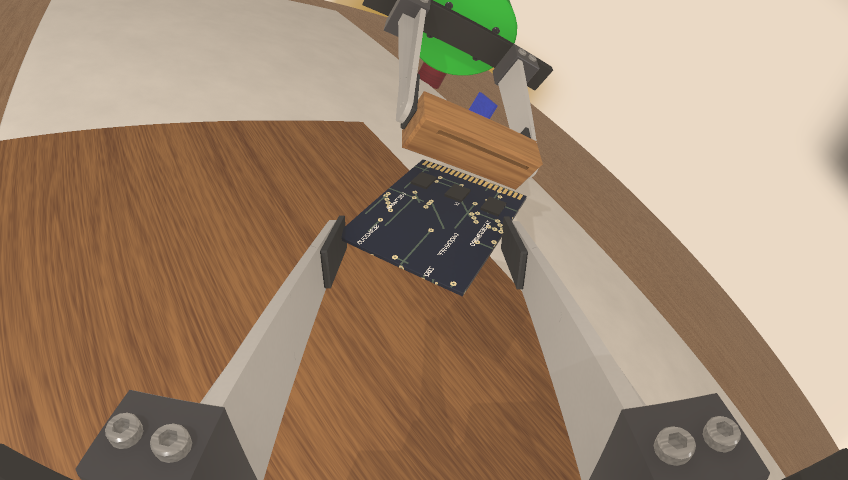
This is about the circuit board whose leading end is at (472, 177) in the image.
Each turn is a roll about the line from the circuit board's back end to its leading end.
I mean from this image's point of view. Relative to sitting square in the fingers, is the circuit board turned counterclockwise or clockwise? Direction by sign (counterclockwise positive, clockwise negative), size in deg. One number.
-3
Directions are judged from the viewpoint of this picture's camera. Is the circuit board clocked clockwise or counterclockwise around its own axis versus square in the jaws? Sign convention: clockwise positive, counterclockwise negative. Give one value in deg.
3
